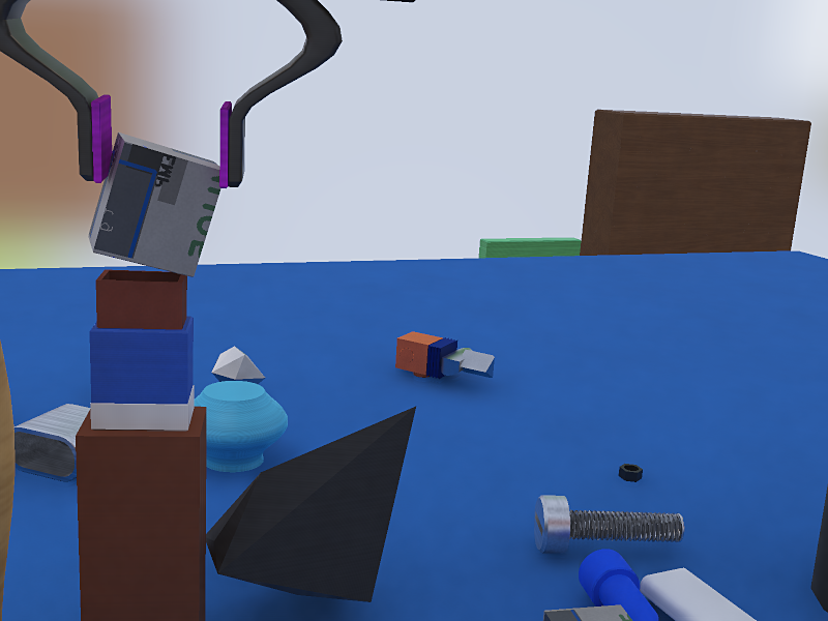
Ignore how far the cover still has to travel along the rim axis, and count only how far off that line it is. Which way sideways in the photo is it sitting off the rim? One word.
left
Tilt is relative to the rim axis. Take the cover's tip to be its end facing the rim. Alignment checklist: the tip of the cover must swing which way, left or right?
right
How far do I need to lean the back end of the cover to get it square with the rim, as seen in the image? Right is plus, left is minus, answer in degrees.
-16°
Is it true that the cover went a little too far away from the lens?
No
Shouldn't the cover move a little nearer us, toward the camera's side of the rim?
No
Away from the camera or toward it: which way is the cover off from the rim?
toward
